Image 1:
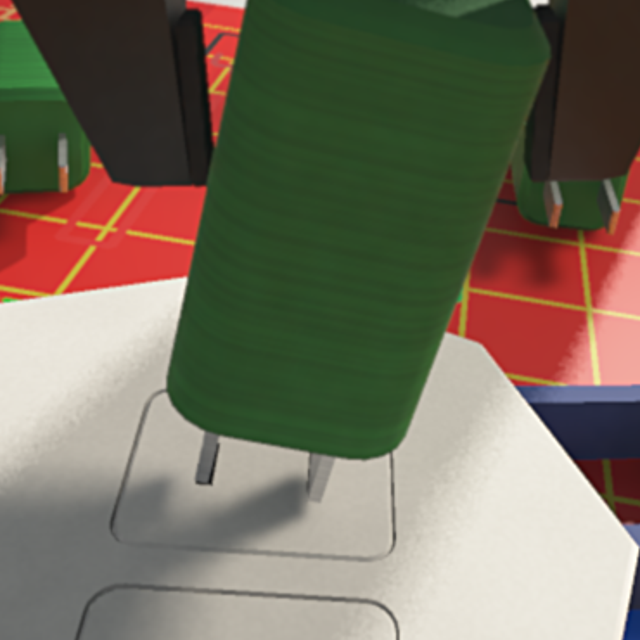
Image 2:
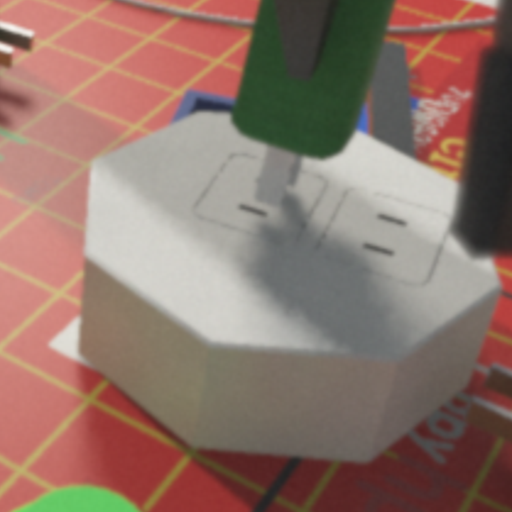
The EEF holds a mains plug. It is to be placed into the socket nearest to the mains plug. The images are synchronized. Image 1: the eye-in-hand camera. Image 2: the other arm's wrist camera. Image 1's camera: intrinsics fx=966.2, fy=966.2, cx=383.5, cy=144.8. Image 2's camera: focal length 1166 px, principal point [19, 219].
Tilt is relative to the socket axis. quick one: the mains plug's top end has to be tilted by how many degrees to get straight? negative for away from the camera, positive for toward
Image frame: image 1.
-2°

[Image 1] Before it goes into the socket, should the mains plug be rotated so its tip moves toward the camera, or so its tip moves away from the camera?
It should be rotated so its tip moves toward the camera.

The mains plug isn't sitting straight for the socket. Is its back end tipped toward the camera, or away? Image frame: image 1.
Toward

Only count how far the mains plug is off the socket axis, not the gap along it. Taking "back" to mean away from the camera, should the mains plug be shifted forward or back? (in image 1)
back

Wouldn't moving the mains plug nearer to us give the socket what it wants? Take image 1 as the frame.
No

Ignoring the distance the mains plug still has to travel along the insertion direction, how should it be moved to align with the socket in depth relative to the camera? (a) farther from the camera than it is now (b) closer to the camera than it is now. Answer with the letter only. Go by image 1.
a

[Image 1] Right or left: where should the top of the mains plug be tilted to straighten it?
left

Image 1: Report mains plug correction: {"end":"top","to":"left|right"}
{"end":"top","to":"left"}
